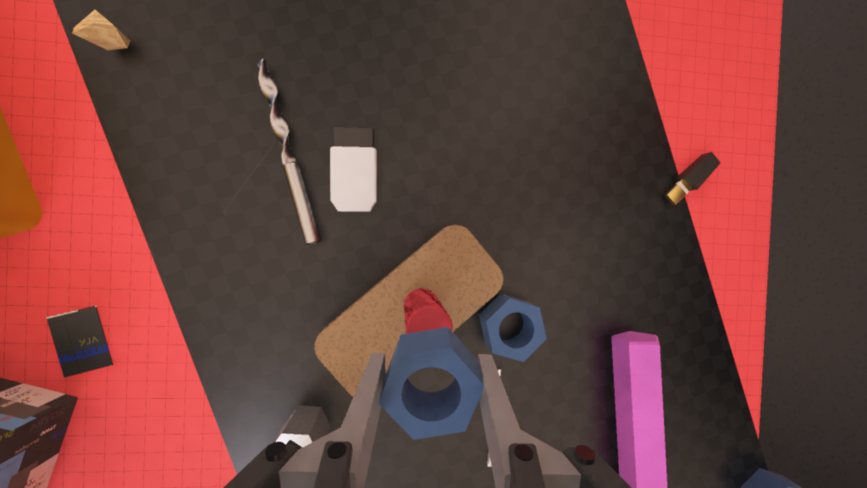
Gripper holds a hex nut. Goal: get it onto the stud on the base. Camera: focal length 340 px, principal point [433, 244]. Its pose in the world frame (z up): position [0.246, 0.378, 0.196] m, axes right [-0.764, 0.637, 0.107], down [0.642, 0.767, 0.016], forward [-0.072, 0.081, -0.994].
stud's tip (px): [429, 329]
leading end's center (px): [431, 368]
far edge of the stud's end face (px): [436, 350]
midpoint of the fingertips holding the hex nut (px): [431, 370]
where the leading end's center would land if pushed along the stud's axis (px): [429, 362]
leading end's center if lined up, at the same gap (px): [431, 334]
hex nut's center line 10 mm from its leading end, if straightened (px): [434, 378]

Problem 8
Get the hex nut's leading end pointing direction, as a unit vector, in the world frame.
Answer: [-0.18, -0.06, -0.98]

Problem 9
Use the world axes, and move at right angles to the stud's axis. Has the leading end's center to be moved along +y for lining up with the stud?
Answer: no

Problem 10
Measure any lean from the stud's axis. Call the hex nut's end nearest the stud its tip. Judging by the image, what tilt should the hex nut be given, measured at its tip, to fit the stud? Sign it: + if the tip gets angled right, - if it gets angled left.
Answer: -8°

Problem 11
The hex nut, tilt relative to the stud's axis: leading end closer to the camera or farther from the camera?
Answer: closer

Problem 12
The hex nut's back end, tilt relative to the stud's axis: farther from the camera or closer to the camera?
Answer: farther

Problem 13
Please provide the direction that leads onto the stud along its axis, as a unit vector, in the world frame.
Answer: [0.00, 0.00, -1.00]

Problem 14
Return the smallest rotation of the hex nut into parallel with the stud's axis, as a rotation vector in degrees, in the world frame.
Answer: [3, -10, 0]

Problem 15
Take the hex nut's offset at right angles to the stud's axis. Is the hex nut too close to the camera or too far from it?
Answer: Too far
